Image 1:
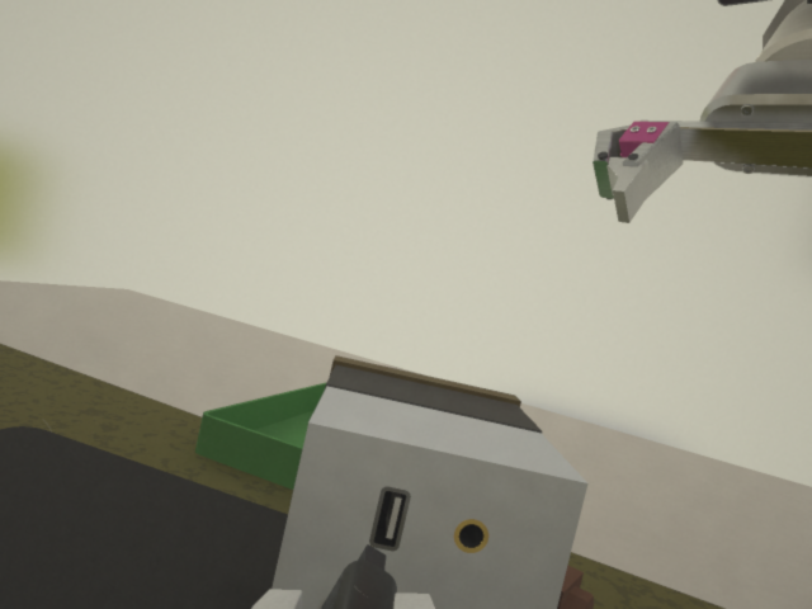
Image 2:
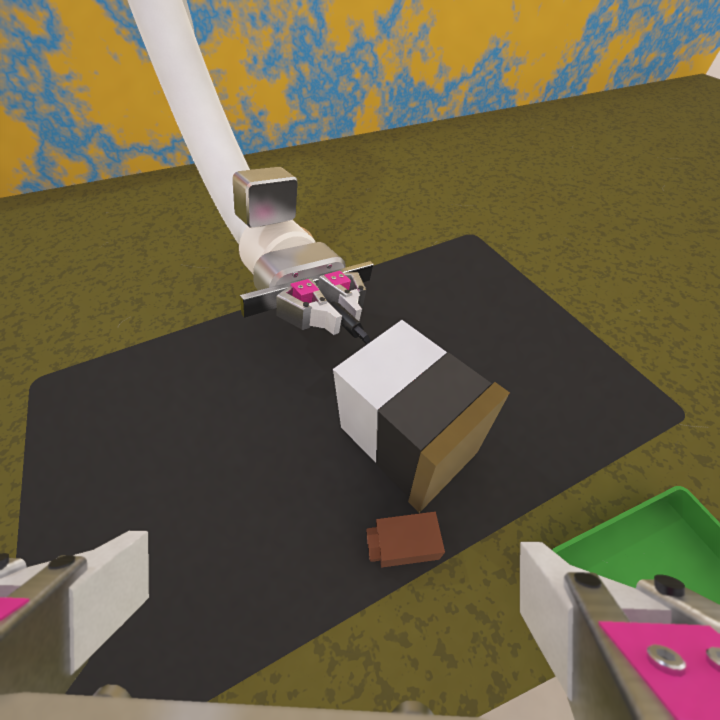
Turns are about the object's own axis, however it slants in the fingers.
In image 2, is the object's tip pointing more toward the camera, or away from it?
toward

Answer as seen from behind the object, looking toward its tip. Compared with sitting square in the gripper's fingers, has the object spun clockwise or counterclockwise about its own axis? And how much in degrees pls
clockwise, 31 degrees
